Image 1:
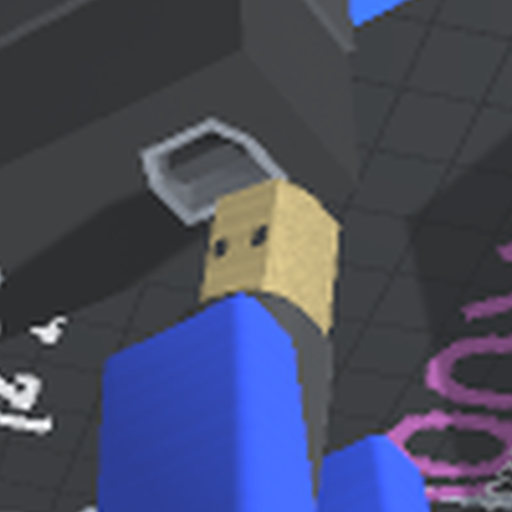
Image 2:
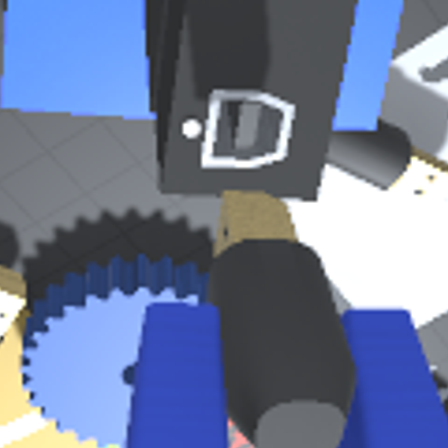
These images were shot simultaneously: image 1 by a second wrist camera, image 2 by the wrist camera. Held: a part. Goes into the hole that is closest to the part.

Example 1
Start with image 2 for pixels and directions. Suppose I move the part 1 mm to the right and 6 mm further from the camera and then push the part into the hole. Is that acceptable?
Not yet. That move goes the wrong way. Tilt the part's tail end 2 deg to the left and 8 deg further from the camera, pivoting on its tip. Move the part 1 mm to the right and 6 mm nearer to the camera. Then slide it straight in.
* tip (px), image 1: (272, 212)
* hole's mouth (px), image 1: (207, 169)
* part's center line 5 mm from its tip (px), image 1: (266, 261)
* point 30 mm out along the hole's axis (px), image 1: (200, 458)
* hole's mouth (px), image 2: (248, 130)
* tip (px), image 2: (251, 222)
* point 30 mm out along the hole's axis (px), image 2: (280, 305)
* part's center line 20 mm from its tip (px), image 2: (274, 323)
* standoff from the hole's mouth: 9 mm
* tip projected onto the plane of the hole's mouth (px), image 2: (243, 176)
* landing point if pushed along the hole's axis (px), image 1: (270, 136)
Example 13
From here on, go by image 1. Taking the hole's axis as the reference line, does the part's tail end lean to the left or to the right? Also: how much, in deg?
7 deg left
